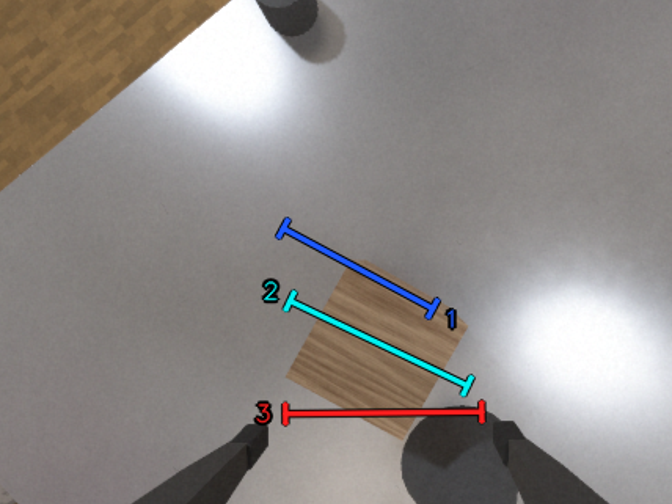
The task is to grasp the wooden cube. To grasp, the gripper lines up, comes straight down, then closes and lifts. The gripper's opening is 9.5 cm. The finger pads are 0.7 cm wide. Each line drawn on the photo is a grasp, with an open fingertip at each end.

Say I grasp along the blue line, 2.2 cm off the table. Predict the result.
A finger hits the wooden cube on the way in.
